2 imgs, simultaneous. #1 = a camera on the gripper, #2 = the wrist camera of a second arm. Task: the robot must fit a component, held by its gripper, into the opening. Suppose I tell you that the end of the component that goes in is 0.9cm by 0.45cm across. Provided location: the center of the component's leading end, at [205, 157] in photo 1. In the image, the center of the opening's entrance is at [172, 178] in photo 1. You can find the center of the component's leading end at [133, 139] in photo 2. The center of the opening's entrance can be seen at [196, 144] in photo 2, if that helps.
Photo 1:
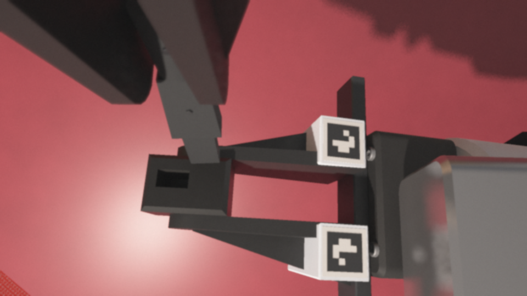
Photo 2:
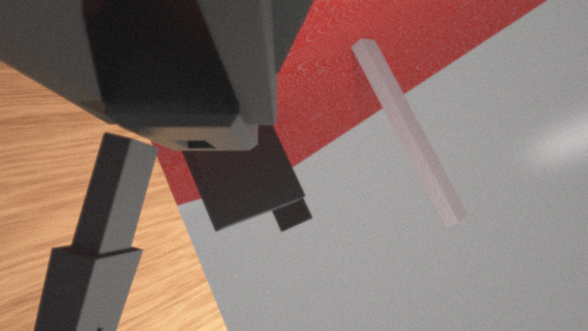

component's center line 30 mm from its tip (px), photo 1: [189, 100]
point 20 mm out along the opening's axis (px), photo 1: [153, 164]
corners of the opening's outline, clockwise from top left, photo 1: [157, 169], [189, 170], [187, 188], [155, 186]
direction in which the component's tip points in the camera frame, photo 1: [-0.02, 0.49, 0.87]
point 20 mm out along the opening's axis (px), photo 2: [193, 254]
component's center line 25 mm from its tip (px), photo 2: [88, 296]
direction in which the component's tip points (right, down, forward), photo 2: [0.24, -0.97, 0.09]
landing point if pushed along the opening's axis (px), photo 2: [133, 135]
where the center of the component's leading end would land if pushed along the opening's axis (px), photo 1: [206, 157]
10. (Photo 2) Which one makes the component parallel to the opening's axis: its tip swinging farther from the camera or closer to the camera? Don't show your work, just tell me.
farther
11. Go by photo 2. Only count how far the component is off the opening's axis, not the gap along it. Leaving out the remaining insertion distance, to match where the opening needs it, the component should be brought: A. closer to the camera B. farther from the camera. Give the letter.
B
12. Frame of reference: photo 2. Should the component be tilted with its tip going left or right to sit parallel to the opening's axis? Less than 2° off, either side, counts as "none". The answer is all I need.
left
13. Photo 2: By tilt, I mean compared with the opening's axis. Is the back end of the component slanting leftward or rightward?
It slants leftward.
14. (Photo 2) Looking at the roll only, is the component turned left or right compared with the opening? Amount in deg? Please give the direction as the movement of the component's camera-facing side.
left, 5°
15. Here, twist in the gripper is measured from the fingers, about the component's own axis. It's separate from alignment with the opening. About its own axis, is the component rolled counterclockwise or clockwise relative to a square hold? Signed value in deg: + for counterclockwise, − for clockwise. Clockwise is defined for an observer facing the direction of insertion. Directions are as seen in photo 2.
2
